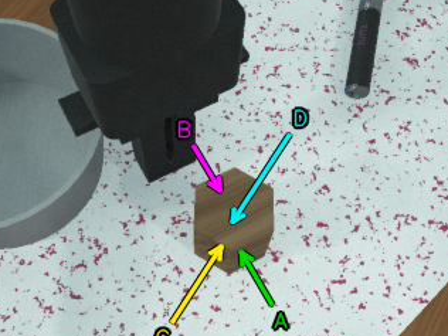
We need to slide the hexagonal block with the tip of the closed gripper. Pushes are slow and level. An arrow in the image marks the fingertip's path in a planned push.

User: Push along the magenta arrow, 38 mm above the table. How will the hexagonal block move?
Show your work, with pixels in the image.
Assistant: The push goes from (193, 146) to (220, 190).
In the image, it goes mostly down.
The center of mass is at (231, 222). Projected to the push's height, it's at (233, 212).
The push's line passes through the center of mass.
Pushing down, through the center of mass, slides it with almost no turn.
Answer: It slides along with almost no turn.
